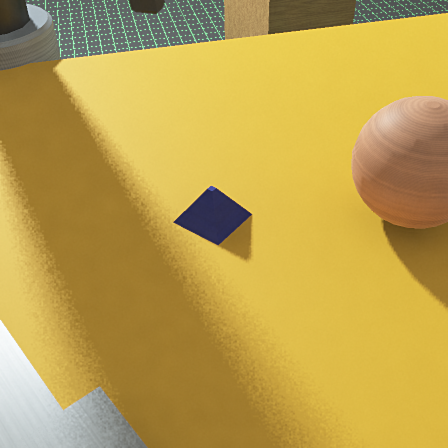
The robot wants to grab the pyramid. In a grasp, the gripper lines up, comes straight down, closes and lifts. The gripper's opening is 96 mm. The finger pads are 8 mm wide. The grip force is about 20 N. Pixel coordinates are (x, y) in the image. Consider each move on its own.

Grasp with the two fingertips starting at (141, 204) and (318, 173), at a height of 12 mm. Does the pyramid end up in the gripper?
No.

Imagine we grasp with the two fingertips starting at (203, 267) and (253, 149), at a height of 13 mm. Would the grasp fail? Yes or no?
Yes
